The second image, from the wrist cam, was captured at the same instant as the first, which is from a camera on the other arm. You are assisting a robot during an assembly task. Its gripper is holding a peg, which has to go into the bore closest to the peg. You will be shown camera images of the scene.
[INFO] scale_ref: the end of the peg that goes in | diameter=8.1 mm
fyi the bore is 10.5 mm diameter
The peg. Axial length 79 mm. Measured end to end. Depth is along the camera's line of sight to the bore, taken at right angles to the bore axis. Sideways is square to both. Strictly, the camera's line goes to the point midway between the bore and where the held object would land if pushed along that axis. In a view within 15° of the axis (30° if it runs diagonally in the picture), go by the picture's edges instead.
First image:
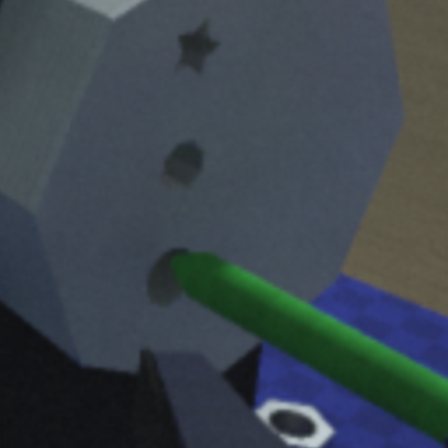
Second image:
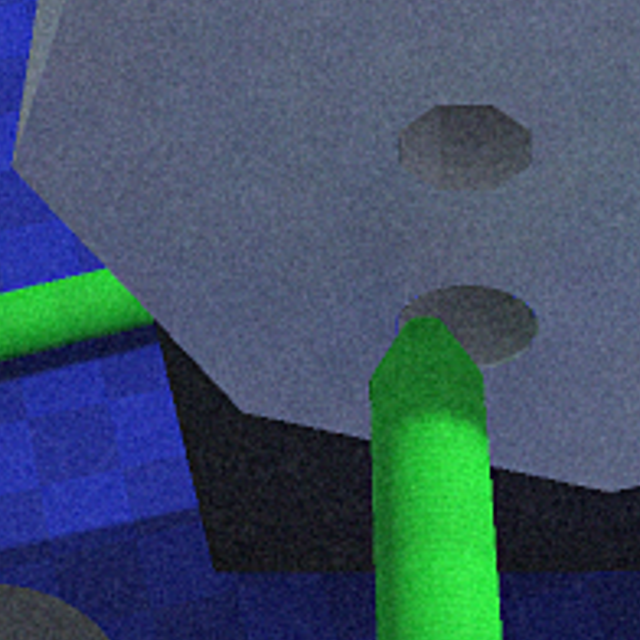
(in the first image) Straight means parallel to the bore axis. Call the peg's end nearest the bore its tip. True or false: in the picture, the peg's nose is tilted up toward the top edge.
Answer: False

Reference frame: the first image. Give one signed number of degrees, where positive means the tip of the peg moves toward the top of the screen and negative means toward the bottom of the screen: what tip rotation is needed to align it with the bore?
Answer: 3

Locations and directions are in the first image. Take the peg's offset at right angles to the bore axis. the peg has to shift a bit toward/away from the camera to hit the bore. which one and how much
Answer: away, 5.8 mm

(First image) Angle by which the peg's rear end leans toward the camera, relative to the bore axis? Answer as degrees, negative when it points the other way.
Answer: -1

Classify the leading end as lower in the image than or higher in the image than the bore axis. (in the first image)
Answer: higher

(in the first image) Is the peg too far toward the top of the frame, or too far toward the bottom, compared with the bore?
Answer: Too far toward the top
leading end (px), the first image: (177, 262)
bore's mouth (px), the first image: (170, 277)
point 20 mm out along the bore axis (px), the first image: (259, 337)
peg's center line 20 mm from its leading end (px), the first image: (274, 317)
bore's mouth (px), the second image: (467, 328)
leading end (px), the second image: (424, 329)
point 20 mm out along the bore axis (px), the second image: (466, 562)
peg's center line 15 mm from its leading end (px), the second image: (432, 506)
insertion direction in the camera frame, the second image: [0.00, -0.85, 0.53]
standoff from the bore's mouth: 0.0040 m
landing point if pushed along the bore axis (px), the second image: (424, 283)
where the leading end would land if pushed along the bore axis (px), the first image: (160, 251)

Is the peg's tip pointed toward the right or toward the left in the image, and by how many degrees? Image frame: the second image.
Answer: Toward the left, 3°

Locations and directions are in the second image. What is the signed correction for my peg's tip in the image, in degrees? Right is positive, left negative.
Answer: 3°

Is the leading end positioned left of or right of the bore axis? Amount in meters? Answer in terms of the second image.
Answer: left, 0.0032 m

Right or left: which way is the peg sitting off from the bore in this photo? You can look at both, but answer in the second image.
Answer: left
